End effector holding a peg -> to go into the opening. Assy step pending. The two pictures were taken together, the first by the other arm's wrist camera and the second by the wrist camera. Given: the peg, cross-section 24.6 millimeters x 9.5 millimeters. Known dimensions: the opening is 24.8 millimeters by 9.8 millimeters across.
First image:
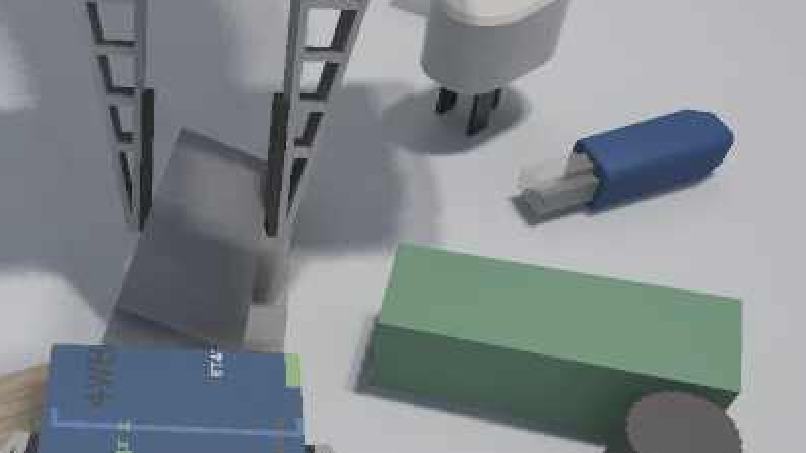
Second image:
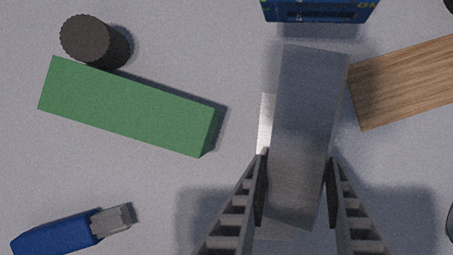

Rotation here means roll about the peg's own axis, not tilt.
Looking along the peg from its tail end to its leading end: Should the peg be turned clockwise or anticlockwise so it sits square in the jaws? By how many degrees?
Clockwise, 17.7 degrees
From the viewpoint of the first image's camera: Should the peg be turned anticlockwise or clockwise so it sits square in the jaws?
Anticlockwise
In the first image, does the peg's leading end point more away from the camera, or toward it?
Toward
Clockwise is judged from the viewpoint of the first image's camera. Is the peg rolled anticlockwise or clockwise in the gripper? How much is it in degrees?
Clockwise, 17.7 degrees
